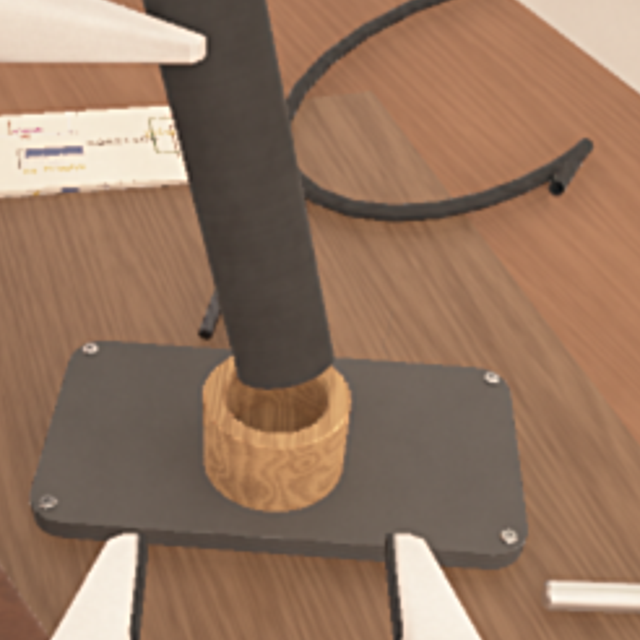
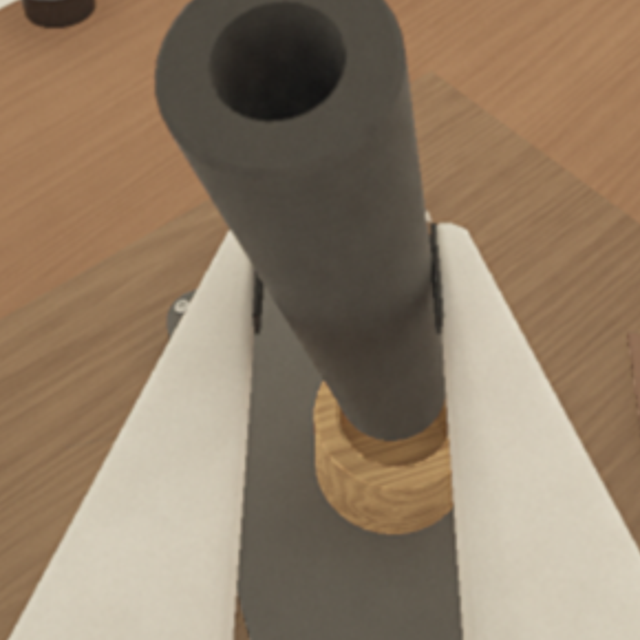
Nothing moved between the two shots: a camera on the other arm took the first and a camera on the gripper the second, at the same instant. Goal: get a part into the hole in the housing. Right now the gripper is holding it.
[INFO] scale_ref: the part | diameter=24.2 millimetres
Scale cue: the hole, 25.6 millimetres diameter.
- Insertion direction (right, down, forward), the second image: [-0.02, 0.67, 0.74]
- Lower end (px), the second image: (391, 385)
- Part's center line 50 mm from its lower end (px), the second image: (368, 320)
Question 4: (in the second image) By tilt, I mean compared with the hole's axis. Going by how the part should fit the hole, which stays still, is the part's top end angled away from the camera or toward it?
The top end is angled 19.1 degrees toward the camera.
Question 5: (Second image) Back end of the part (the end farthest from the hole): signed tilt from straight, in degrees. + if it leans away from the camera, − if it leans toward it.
-19.1°
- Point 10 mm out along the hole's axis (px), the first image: (278, 364)
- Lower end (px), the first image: (285, 364)
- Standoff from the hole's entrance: 9.4 mm
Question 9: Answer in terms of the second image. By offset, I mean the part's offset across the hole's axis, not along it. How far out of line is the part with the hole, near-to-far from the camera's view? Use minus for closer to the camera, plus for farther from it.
+1.1 mm
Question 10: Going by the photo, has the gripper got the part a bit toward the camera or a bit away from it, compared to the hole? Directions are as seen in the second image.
A bit away from the camera, 1.1 mm.
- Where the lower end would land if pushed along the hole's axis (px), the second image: (389, 407)
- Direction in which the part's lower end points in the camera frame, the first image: [0.20, 0.81, 0.56]
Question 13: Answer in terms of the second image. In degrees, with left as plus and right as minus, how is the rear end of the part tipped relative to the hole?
+5.5°
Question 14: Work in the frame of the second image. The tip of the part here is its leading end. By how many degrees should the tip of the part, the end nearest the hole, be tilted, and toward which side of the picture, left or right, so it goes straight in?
5.5° to the left
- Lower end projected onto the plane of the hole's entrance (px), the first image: (283, 393)
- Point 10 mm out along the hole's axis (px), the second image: (398, 388)
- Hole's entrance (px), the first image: (277, 394)
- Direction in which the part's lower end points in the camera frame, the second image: [0.11, 0.40, 0.91]
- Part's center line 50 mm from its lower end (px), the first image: (240, 160)
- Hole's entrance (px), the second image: (396, 412)
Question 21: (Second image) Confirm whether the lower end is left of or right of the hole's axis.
Left
